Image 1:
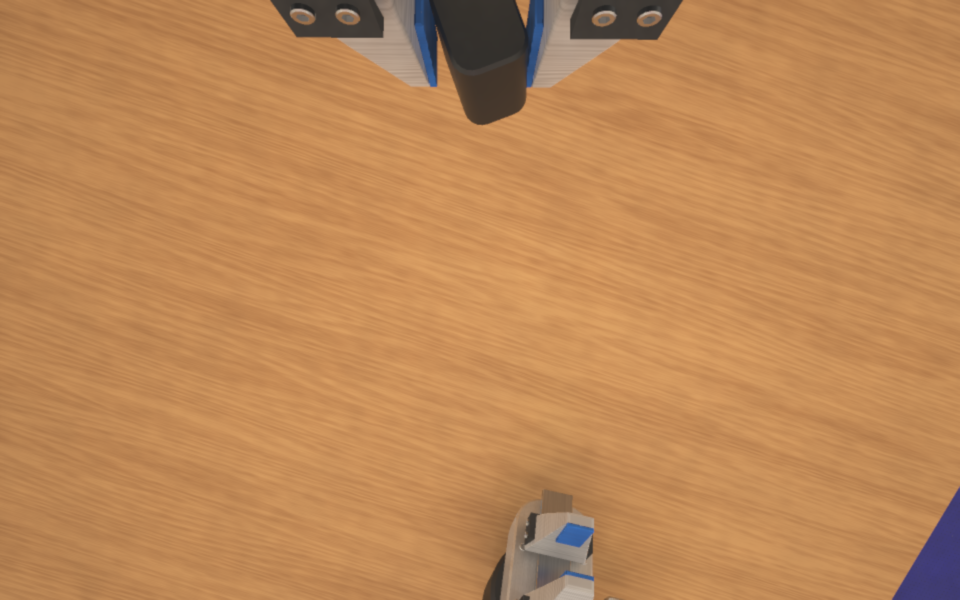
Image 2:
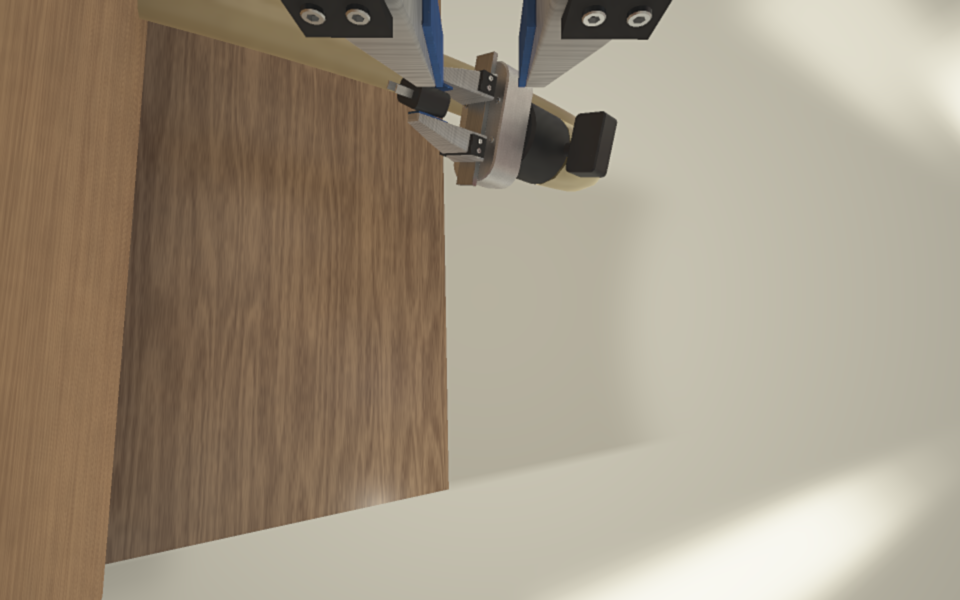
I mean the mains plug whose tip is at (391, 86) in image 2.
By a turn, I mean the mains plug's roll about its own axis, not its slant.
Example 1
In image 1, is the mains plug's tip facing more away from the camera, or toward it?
away
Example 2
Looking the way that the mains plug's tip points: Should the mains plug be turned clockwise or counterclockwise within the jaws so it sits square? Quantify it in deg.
clockwise, 19.8 degrees
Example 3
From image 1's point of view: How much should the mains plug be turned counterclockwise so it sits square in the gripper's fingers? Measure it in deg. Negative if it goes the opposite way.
-19.8
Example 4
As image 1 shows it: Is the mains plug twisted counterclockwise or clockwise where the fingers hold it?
counterclockwise
